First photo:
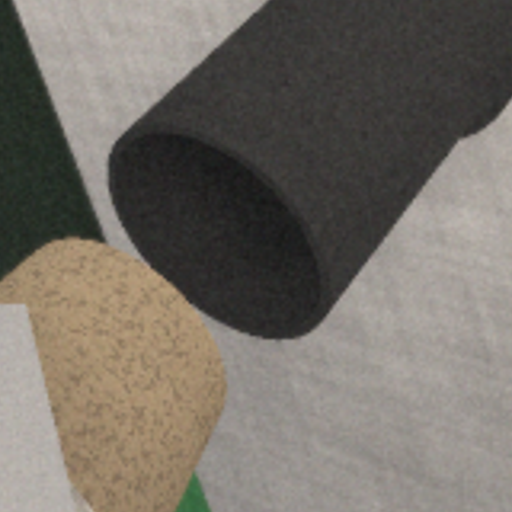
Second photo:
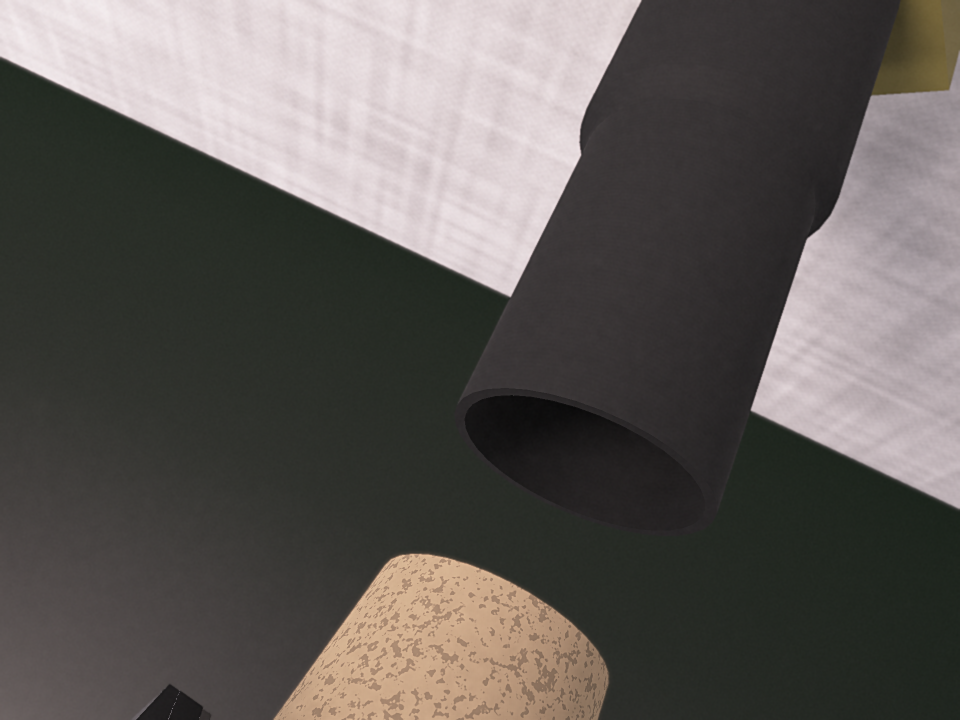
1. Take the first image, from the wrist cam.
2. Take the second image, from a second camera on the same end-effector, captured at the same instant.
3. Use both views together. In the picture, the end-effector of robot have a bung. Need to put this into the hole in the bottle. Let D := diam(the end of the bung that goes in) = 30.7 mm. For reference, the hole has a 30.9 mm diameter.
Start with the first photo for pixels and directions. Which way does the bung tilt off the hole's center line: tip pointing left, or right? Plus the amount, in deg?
3° left
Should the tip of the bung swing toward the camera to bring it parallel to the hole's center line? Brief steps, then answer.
If it were straight, the bung would be seen about 62° from end-on
It's seen about 53° from end-on
Its back end leans 62 - 53 = 9° toward the camera, so its tip points away from the camera
So: yes
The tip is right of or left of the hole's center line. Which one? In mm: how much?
0.5 mm right
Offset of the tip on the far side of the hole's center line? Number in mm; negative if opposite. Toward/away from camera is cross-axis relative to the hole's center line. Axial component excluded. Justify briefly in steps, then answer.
The first photo: tip at (117, 339), hole at (209, 232)
The second photo: tip at (491, 630), hole at (580, 467)
Let g be the gap along the axis, d the offset away from the first photo's camera, and s the offset to the right in the first photo
s ≈ 0.5 mm
In the first photo it looks 16.4 mm out along the axis: 0.82 g + 0.58 d = 16.4
In the second photo it looks -2.2 mm across the axis (right is positive): 0.61 d + 0.8 s = -2.2
Solving: g = 23.0 mm, d = -4.3 mm
So: -4.3
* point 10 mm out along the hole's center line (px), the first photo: (166, 280)
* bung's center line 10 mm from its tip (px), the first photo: (72, 397)
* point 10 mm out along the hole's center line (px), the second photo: (550, 540)
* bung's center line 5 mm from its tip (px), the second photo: (470, 671)
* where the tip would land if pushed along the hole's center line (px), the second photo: (567, 449)
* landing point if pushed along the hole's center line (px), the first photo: (225, 221)
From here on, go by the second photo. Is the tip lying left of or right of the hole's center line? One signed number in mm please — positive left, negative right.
2.2
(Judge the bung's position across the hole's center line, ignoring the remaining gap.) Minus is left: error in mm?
-2.2 mm
